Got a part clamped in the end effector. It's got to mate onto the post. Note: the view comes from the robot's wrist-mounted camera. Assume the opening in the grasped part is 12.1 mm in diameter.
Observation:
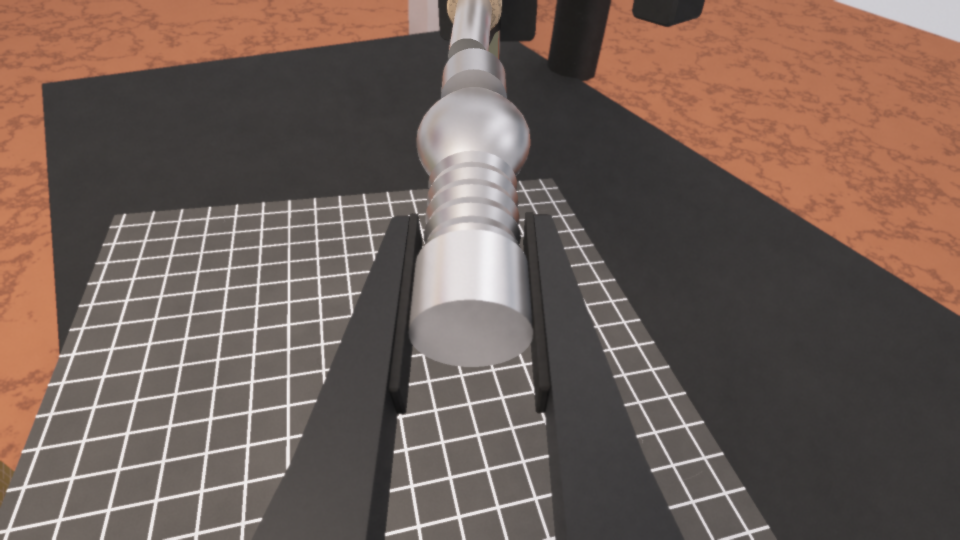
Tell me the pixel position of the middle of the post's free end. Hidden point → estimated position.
(467, 57)
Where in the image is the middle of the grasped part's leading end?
(474, 78)
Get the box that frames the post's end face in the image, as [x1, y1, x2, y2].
[448, 38, 487, 74]
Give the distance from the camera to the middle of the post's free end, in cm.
16.0 cm
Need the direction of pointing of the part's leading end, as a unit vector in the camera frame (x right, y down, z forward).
[0.00, -0.77, 0.64]
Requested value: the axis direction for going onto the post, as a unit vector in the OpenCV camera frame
[0.06, -0.81, 0.59]
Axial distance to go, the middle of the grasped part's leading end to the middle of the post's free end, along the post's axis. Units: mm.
18 mm
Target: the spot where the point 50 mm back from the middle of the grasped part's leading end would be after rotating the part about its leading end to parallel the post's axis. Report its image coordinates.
(457, 222)
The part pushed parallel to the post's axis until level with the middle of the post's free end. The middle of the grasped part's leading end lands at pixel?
(478, 41)
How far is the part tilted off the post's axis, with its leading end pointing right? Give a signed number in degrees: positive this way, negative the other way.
-3
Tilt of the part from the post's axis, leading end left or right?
left
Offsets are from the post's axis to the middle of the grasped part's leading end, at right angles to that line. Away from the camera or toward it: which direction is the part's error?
Toward the camera.
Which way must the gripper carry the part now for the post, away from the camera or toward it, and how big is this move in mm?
Away from the camera, 5 mm.
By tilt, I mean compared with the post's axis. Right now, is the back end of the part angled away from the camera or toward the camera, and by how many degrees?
Toward the camera, 4 degrees
